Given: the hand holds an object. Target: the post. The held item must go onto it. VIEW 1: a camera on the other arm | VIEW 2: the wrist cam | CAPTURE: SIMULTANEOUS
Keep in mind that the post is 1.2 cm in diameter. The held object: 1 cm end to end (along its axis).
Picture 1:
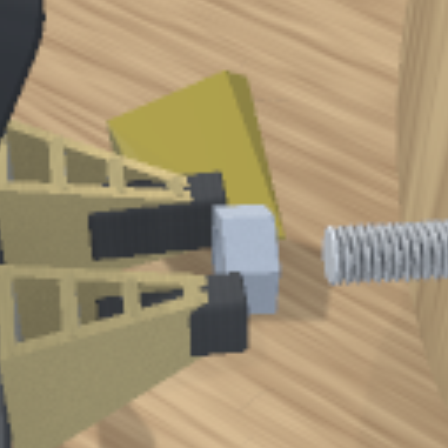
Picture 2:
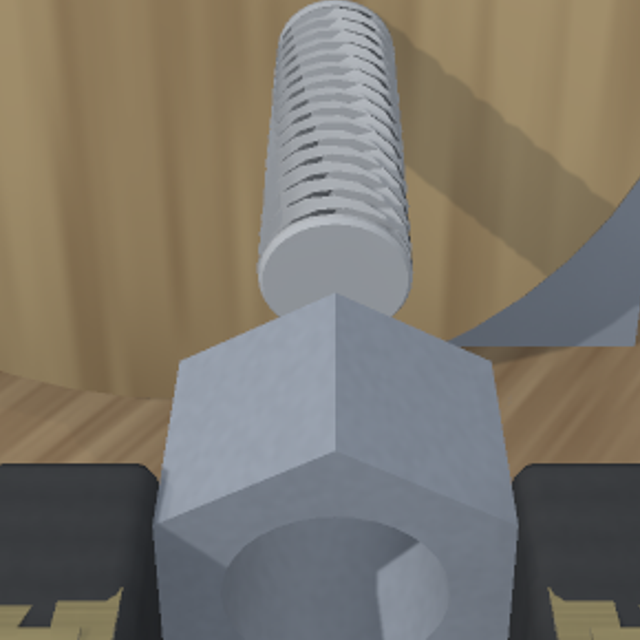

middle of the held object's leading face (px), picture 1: (270, 258)
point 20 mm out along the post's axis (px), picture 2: (335, 568)
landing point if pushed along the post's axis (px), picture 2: (335, 279)
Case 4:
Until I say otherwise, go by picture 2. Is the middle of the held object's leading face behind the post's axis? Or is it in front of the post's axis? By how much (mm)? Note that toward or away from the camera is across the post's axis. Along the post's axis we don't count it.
in front, 0.2 mm
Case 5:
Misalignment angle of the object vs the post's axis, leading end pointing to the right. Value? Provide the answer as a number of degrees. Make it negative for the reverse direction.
0
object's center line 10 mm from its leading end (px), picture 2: (335, 591)
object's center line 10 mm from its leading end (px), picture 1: (219, 260)
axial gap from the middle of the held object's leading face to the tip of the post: 11.3 mm
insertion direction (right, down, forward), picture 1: [1.00, -0.05, 0.03]
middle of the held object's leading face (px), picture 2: (335, 421)
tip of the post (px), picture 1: (328, 255)
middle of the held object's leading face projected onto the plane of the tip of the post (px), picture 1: (328, 255)
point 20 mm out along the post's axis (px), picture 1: (226, 261)
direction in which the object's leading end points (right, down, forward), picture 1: [1.00, -0.05, 0.03]
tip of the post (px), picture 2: (335, 281)
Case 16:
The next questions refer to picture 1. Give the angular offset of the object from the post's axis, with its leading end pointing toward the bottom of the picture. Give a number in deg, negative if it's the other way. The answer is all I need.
0
